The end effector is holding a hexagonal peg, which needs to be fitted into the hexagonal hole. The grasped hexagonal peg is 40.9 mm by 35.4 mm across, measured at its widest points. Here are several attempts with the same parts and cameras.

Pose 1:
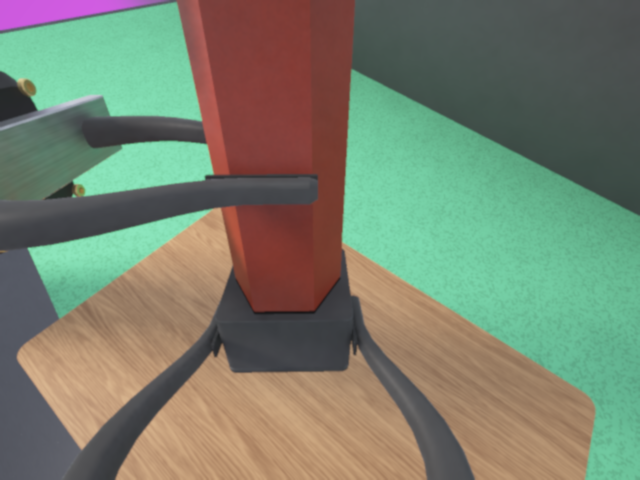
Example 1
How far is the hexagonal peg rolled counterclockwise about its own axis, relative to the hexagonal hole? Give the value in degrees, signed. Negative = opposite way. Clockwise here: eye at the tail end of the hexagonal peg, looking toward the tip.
0

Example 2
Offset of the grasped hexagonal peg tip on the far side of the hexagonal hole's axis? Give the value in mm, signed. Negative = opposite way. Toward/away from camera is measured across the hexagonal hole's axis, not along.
0

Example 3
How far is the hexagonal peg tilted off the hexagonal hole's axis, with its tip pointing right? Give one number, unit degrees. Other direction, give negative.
0

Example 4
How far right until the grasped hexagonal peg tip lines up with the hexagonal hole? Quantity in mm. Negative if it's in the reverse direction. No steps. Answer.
0

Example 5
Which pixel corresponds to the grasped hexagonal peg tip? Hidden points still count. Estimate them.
(288, 278)

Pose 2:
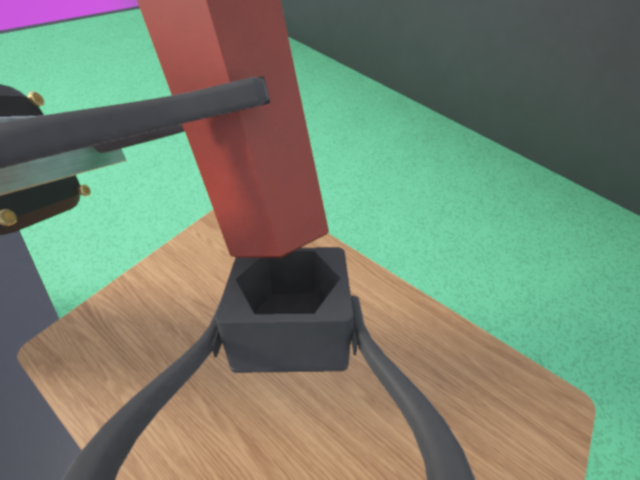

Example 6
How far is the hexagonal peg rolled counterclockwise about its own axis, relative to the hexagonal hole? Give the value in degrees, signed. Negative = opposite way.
-22

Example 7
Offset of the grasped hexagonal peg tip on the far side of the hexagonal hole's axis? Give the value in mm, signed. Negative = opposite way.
7

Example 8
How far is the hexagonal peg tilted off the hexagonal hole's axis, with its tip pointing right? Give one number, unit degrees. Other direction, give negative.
10

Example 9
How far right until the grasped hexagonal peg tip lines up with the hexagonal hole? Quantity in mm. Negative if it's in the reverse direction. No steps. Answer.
2

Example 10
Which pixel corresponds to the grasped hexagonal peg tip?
(280, 236)

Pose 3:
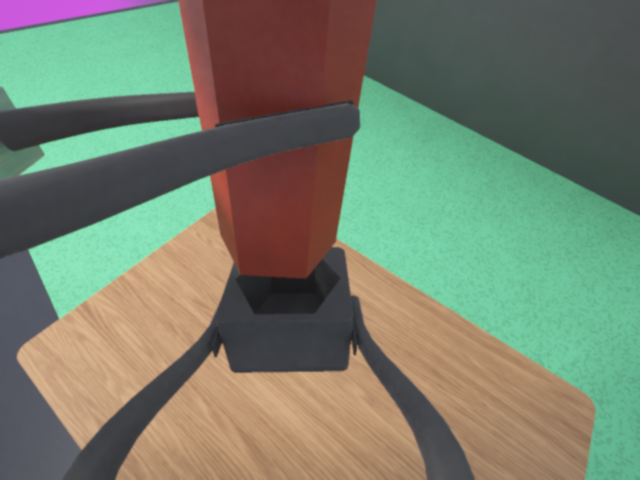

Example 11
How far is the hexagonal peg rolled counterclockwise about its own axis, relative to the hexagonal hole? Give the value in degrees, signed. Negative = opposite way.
0

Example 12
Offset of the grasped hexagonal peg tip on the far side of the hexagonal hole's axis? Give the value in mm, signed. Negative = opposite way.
0

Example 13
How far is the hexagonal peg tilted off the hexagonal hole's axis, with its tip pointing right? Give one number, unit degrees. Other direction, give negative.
-4

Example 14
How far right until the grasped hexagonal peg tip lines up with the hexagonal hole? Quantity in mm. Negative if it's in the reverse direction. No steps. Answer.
2

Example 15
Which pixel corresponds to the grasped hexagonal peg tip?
(278, 240)

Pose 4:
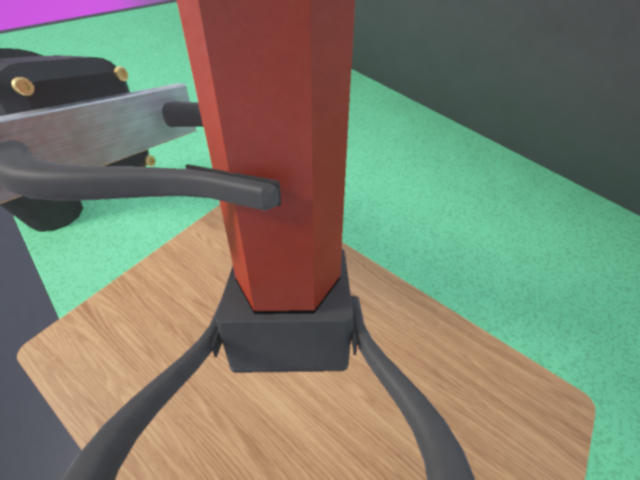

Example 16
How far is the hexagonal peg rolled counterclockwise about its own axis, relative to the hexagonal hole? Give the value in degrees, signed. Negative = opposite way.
0

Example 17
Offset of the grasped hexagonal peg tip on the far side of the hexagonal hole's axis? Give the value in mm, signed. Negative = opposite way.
0

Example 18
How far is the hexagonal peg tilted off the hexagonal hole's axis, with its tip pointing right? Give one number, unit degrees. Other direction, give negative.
0

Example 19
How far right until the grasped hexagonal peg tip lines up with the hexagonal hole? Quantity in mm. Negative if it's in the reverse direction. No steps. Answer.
0

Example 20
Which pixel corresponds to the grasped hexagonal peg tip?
(288, 277)

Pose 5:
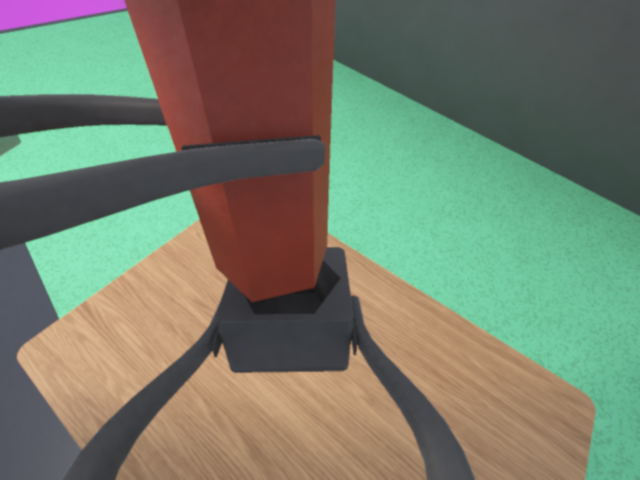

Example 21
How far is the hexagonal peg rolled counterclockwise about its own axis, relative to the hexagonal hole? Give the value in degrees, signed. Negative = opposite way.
16

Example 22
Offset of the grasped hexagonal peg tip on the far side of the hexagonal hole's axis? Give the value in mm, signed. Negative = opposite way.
-1

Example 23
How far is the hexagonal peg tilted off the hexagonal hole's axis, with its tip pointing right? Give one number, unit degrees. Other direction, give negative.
1

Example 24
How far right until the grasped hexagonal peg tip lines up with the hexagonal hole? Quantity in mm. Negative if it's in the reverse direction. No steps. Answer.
5

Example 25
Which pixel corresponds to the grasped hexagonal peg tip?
(274, 258)

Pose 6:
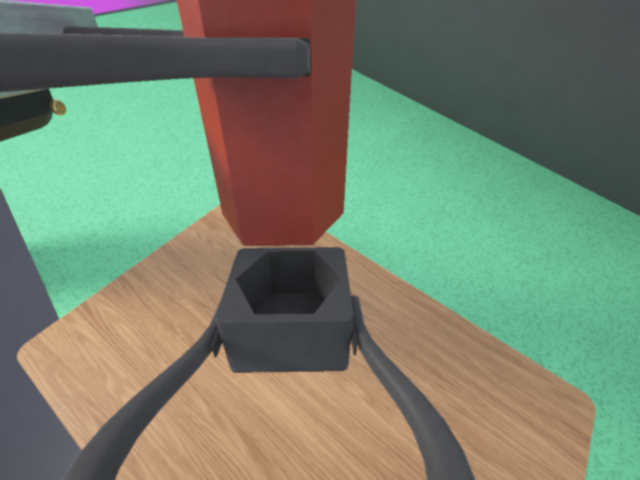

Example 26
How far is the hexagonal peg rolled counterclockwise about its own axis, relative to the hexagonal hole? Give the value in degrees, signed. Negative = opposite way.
0

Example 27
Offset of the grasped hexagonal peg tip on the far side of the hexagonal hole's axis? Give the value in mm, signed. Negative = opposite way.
0

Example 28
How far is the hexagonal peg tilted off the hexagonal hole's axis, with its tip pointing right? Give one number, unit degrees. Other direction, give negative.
0

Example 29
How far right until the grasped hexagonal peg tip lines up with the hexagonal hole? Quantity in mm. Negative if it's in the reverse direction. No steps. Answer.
0

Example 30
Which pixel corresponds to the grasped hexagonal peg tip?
(283, 216)

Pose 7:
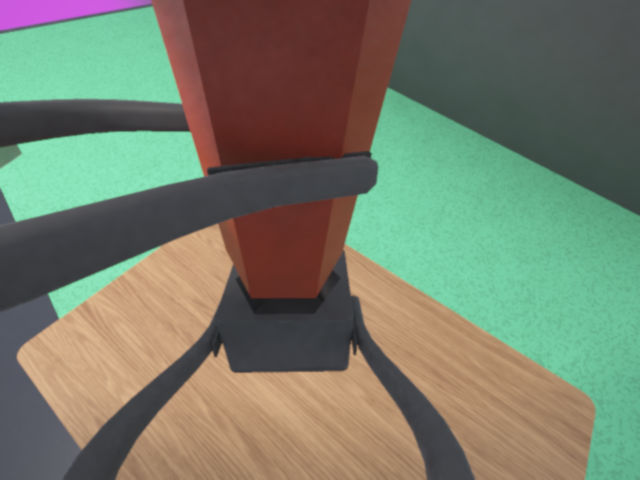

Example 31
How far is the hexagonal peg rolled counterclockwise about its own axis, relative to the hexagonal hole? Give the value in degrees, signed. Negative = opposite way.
2

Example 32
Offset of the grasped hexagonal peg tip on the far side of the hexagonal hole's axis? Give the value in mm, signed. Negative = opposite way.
-3

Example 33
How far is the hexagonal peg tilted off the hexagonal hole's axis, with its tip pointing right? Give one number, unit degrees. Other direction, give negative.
-2

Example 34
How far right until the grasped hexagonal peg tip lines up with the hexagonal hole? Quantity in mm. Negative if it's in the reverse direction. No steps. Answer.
0

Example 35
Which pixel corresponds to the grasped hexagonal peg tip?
(285, 253)

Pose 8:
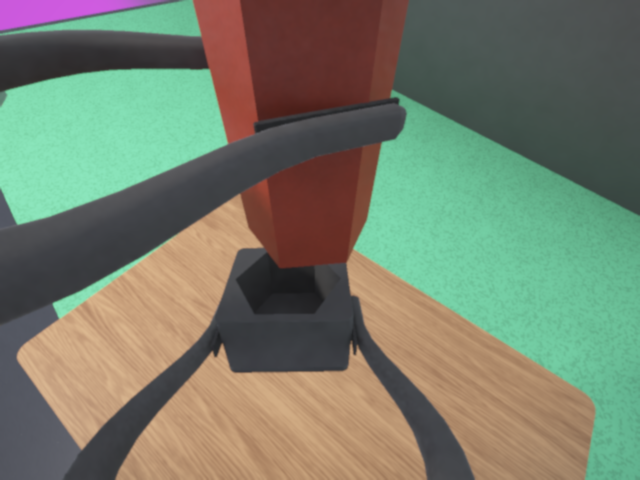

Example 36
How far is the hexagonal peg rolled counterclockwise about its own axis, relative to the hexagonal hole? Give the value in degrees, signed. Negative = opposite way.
5

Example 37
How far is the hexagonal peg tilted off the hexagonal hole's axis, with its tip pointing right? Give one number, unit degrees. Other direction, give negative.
1

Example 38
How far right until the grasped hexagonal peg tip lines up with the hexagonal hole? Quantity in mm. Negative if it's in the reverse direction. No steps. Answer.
-9

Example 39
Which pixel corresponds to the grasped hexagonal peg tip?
(308, 225)
